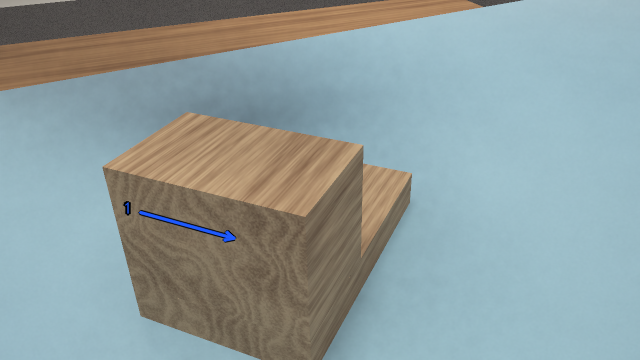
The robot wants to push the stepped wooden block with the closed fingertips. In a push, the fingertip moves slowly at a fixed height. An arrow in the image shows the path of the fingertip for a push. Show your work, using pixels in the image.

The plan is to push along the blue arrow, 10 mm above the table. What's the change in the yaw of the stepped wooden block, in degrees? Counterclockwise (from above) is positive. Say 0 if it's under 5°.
Center of mass: (268, 226)
Path: (140, 212) to (233, 238)
Looking along the push, its line passes 2 mm left of the center of mass.
That leaves almost no lever to turn it.
Answer: 0
